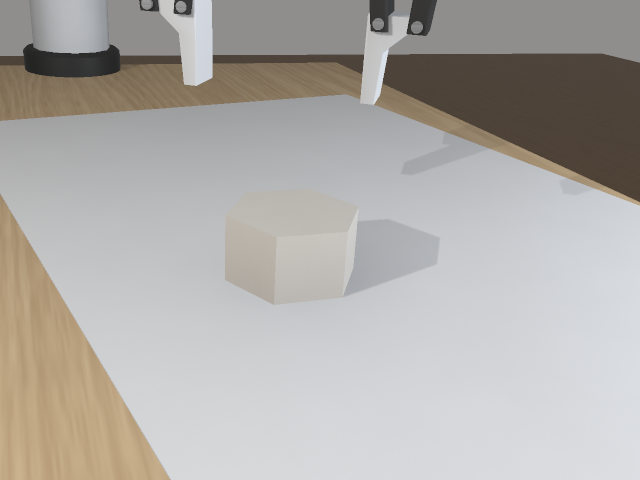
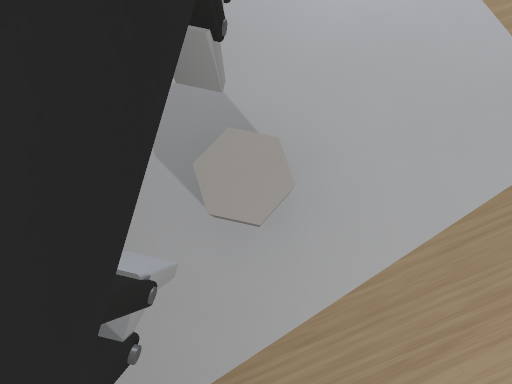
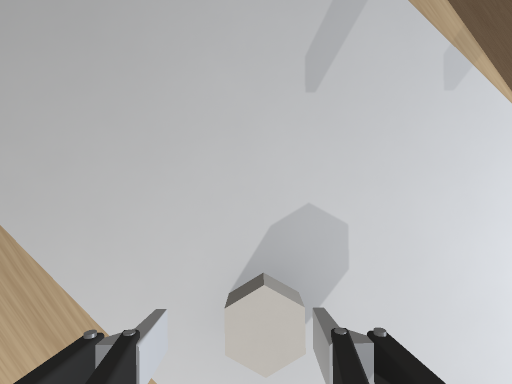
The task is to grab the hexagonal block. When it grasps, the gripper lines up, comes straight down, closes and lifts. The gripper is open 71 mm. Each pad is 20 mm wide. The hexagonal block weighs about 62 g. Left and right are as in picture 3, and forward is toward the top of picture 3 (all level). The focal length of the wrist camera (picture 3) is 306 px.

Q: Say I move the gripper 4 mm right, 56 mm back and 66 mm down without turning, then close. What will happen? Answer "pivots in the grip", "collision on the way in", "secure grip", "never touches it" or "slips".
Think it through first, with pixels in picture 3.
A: Open fingertips: (200, 366) and (301, 366)
Their height above the table: 10 mm
Way in: clear.
The fingers overlap it by 20 mm from their tips.
They meet a corner or a slope.
That's too steep for friction to hold.
Answer: slips
